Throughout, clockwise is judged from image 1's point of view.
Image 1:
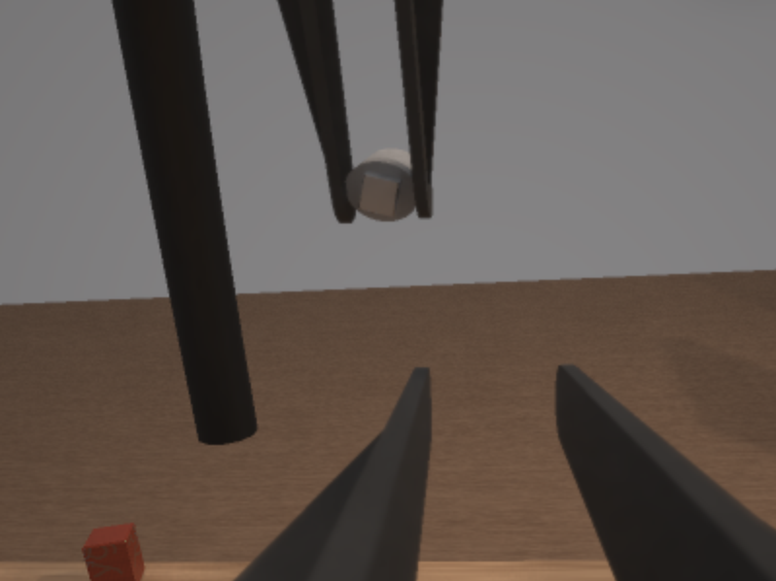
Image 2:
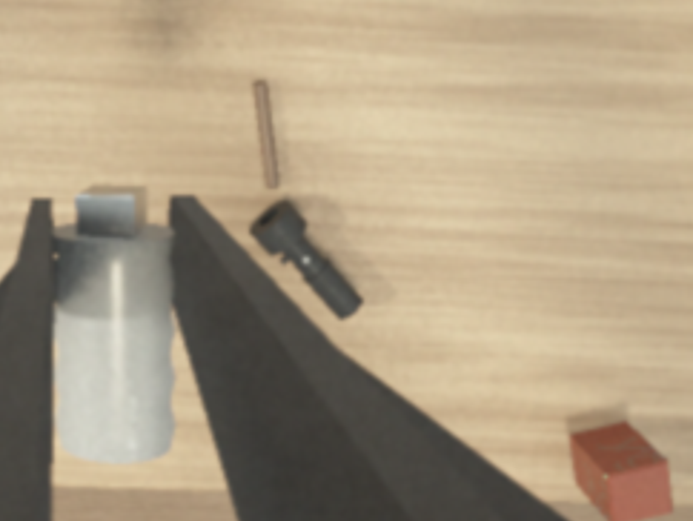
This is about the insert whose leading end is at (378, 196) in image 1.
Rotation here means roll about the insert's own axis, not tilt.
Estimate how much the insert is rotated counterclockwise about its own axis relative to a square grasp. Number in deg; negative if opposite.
-17

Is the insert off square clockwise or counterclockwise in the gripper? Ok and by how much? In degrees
17° clockwise
